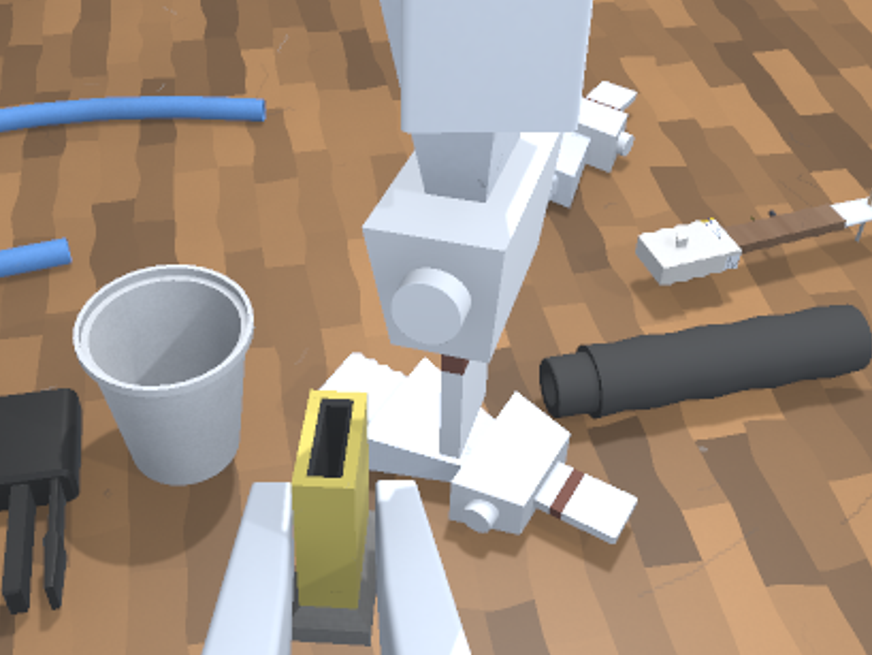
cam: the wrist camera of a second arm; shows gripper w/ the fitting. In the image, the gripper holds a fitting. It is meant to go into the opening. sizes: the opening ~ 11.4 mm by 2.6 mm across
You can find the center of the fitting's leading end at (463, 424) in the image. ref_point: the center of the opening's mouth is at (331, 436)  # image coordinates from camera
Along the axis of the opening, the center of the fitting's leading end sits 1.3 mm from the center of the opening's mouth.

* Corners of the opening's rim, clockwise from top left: (325, 401), (348, 402), (337, 474), (312, 472)
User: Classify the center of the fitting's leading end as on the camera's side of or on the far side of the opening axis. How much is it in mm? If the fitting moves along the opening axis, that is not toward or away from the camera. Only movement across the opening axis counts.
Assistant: 0.5 mm to the far side
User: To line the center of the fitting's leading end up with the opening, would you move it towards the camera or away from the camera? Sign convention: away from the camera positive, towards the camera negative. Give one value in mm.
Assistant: -0.5
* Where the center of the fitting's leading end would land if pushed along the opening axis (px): (462, 434)
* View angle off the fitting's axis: 49.3 deg
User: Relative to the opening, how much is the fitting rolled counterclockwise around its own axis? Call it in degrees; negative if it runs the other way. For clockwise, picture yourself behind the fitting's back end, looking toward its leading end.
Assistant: -14.2
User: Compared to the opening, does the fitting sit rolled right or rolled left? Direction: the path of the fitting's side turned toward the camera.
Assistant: Left
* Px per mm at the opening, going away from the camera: 6.3
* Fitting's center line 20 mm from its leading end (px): (470, 265)
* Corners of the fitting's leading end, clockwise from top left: (466, 393), (484, 396), (459, 459), (440, 454)
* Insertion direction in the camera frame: [0.02, 0.84, 0.54]
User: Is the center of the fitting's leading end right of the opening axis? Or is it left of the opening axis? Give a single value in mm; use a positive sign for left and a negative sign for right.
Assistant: -14.0
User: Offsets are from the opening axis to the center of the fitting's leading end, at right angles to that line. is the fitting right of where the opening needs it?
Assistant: yes
